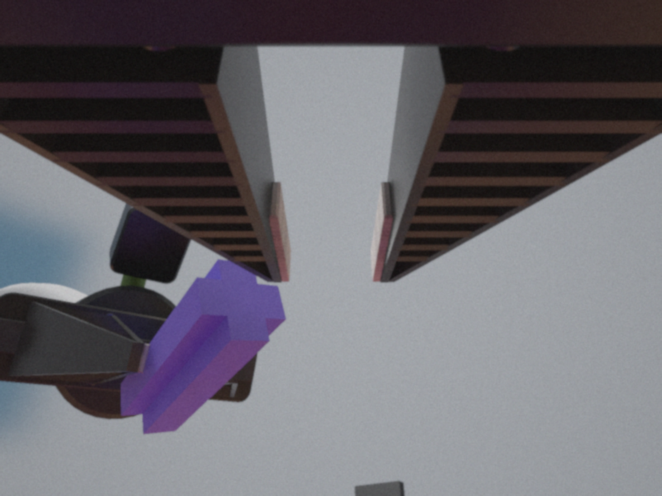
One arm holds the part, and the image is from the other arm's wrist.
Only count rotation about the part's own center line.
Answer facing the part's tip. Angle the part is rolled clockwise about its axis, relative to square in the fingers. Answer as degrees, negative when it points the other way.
-8

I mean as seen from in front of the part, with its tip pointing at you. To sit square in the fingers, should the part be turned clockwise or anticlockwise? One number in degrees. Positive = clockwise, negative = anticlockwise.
8
